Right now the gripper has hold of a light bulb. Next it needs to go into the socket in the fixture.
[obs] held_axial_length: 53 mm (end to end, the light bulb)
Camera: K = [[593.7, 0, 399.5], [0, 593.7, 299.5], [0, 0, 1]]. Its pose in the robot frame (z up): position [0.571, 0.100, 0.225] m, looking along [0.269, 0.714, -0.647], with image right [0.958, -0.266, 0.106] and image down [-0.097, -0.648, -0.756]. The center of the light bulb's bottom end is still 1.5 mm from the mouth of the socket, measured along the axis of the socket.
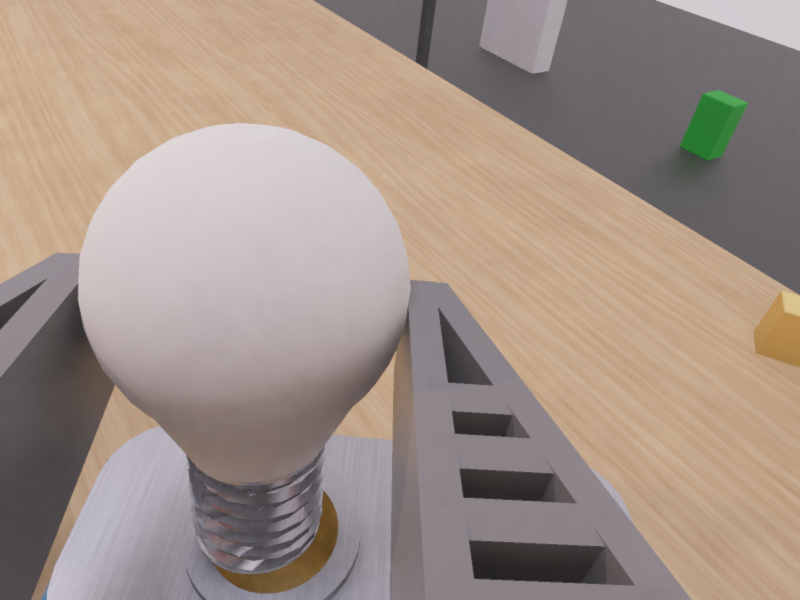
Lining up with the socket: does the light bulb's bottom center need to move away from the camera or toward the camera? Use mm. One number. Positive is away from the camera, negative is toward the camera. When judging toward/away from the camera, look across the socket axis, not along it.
-0.5
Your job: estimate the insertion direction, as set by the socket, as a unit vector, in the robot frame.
[0.00, 0.00, -1.00]
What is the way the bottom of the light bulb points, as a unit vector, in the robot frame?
[-0.05, -0.16, -0.99]
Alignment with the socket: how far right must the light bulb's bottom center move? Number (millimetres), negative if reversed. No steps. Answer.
2.0
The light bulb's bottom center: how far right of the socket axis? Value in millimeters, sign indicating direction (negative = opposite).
-2.0
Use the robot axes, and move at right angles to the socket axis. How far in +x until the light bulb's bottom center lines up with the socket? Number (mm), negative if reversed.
1.9
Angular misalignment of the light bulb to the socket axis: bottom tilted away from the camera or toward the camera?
Toward
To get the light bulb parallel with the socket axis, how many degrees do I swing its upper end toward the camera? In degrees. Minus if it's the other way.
10
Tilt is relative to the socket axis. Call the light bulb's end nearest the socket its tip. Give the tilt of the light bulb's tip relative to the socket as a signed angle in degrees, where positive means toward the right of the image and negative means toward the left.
-3°
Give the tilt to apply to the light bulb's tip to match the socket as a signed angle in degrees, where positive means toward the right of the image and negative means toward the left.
+3°
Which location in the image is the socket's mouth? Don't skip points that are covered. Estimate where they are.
(274, 528)
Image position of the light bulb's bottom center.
(258, 521)
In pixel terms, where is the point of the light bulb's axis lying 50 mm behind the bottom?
(252, 162)
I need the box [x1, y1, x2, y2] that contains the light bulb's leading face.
[199, 477, 316, 573]
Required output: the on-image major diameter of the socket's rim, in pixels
133 px
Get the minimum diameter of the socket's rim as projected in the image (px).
117 px
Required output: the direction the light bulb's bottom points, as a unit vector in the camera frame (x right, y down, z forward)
[-0.11, 0.86, 0.51]
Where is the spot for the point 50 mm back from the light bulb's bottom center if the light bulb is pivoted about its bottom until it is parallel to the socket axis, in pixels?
(229, 204)
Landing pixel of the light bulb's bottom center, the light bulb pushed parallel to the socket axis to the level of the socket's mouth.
(259, 527)
